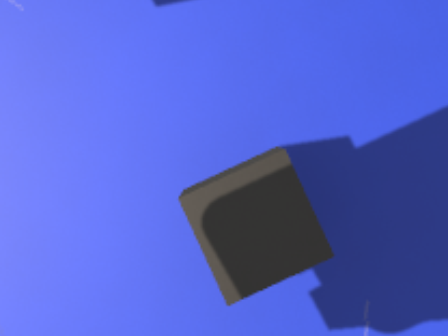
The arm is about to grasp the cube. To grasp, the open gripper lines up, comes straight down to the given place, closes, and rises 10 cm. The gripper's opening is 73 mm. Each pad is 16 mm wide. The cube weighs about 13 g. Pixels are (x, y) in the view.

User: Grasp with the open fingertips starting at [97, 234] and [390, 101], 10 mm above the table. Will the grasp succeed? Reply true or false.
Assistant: true
